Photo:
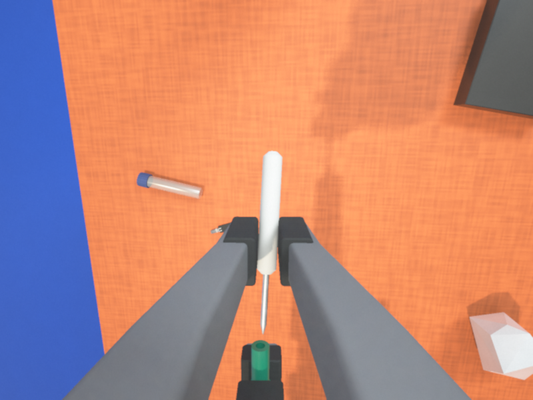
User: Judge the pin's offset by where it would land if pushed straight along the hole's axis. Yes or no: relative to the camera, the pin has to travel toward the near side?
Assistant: Yes
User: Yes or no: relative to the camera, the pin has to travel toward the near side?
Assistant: Yes
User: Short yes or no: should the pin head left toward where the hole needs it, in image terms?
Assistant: Yes
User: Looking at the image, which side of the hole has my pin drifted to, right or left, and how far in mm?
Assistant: Right, 1.0 mm
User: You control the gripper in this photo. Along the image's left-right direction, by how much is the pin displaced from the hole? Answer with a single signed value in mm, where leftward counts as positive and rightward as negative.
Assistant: -1.0 mm
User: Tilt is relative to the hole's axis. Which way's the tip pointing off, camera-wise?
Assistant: Toward the camera.
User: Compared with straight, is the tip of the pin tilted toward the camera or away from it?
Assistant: The tip is tilted 16.2° toward the camera.
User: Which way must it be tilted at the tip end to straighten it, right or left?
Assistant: right
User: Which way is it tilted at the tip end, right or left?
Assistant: left
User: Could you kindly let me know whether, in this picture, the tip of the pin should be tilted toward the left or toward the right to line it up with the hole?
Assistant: The tip should be tilted toward the right.
